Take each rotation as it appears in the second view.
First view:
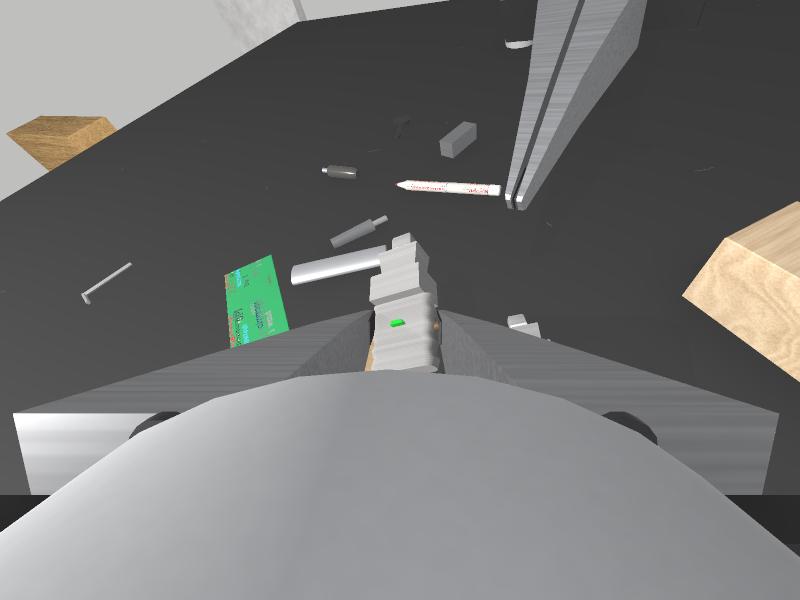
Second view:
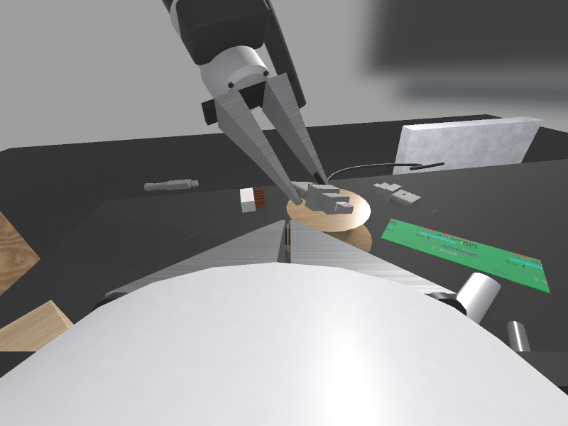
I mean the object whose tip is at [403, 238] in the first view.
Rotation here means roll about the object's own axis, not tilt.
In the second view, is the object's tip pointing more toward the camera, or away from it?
Toward

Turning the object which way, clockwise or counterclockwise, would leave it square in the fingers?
Counterclockwise

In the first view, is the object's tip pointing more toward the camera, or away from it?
Away
